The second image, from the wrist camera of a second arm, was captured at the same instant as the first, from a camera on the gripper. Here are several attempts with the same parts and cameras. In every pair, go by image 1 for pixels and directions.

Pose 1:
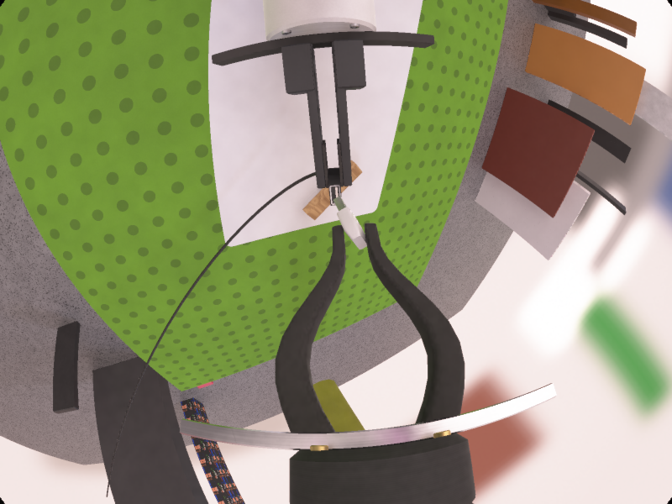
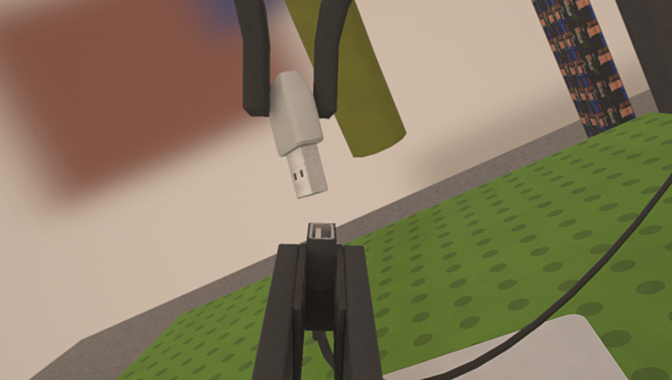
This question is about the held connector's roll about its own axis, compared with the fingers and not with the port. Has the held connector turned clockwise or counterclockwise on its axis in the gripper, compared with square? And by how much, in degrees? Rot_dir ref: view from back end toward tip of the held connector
21° counterclockwise

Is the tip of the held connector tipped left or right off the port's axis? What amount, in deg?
16° left

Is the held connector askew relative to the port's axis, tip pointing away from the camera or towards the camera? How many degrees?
13° towards

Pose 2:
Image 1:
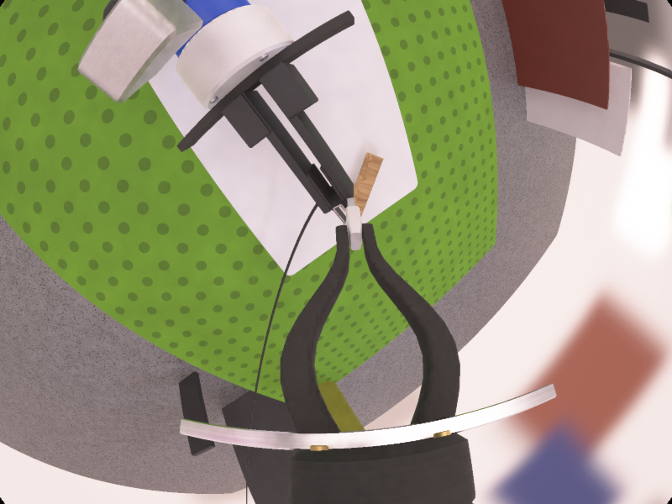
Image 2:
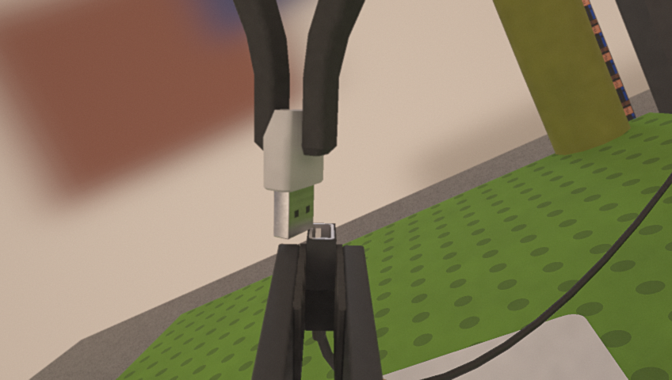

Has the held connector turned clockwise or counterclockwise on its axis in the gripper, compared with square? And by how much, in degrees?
0°

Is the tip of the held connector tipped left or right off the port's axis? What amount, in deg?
0°

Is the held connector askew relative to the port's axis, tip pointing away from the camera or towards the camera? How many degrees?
0°

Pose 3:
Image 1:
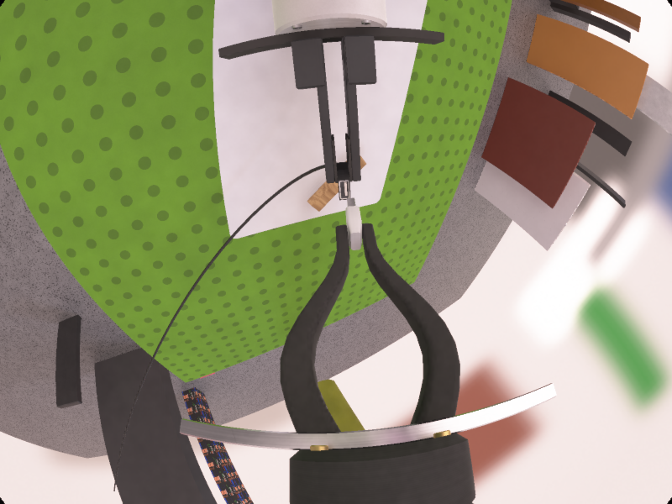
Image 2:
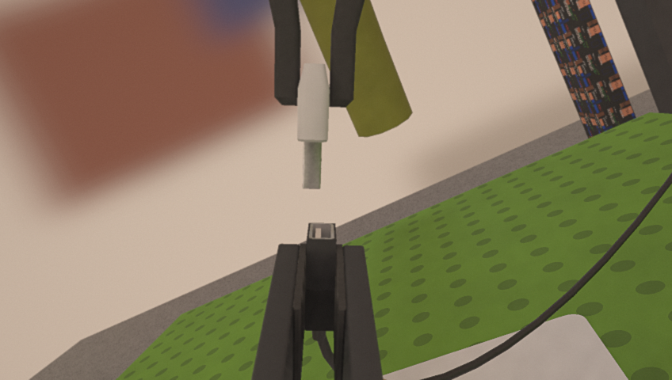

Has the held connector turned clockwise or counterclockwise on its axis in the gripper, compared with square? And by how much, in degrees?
0°

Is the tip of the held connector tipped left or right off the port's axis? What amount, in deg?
0°

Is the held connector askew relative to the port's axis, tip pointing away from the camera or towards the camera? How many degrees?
0°
